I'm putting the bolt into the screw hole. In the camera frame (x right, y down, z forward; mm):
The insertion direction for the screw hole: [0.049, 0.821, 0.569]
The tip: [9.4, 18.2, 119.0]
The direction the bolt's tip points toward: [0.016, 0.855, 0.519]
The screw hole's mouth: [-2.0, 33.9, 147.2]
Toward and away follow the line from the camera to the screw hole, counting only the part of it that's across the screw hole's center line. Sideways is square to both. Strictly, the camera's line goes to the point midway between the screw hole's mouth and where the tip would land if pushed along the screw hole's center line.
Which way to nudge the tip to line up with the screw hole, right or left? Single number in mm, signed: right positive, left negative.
-12.6
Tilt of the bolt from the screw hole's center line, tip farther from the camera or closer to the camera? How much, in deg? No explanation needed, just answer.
closer, 3°
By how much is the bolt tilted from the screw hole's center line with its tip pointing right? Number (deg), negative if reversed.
-2
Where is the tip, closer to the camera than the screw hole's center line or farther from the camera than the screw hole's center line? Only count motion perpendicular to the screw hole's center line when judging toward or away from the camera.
closer
